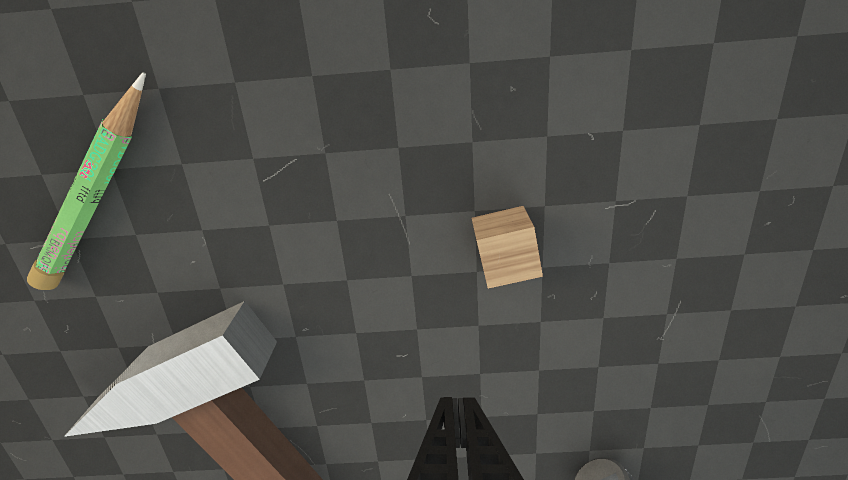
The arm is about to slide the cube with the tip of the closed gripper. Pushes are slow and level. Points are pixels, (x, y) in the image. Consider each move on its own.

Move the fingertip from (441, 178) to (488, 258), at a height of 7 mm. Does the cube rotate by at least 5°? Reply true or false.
true

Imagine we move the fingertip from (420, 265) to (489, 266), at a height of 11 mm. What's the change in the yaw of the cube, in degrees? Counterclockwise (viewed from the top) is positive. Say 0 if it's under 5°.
33

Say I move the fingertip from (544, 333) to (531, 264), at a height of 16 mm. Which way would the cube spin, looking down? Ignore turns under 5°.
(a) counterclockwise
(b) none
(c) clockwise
a

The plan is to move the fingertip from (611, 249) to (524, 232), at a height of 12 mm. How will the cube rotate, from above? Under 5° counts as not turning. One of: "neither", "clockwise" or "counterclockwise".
counterclockwise
